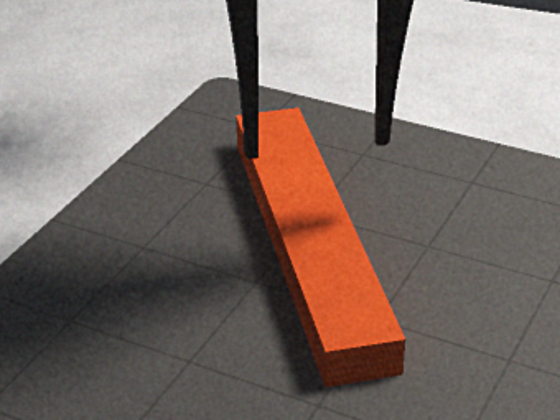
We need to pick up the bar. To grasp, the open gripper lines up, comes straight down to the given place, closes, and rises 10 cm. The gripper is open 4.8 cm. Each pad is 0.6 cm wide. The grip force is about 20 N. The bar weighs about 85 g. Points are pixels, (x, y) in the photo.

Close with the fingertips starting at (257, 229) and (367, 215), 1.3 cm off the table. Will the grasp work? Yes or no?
Yes
